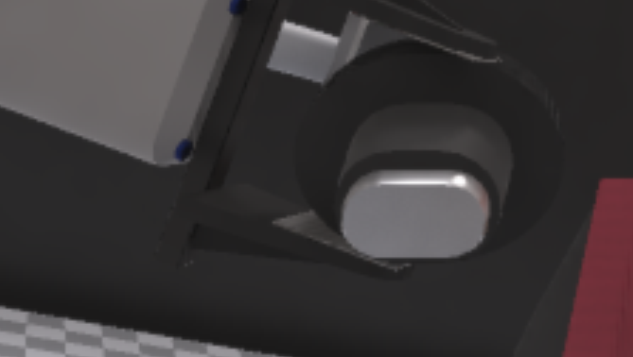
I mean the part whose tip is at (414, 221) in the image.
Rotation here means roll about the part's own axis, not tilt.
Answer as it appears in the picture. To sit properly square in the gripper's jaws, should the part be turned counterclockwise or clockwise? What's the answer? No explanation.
Clockwise
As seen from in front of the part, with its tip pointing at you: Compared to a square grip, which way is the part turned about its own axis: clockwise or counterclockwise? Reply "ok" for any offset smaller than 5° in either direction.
Counterclockwise
